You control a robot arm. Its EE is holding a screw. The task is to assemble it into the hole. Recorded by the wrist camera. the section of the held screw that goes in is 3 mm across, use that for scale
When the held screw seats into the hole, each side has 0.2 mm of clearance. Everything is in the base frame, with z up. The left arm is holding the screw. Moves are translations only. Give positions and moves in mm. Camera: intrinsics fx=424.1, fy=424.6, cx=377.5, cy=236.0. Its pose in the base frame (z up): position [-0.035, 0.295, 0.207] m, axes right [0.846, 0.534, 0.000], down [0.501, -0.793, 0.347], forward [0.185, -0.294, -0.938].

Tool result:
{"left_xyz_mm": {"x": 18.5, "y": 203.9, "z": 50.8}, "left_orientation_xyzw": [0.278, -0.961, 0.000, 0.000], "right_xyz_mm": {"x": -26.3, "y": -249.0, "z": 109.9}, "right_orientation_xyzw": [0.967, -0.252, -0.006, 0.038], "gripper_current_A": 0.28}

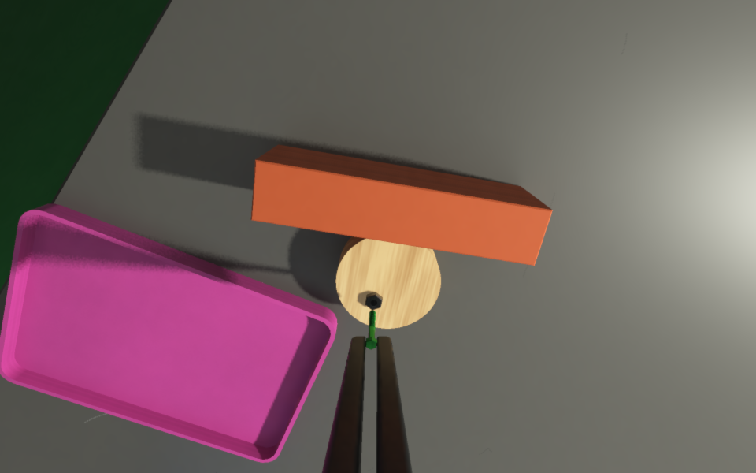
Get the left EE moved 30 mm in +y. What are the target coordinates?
{"x": 18.5, "y": 233.9, "z": 50.8}

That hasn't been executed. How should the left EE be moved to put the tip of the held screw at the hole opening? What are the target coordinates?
{"x": 18.8, "y": 204.5, "z": 42.3}
